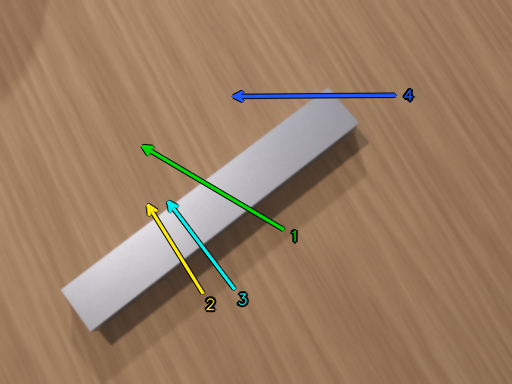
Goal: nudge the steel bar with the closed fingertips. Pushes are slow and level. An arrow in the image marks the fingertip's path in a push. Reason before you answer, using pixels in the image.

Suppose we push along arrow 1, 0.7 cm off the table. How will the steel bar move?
Center of mass: (215, 206)
Path: (282, 229) to (143, 146)
Looking along the push, its line passes 0.7 cm right of the center of mass.
Pushing on the right turns it counterclockwise.
Answer: It slides, and turns counterclockwise by about 40° (seen from above).
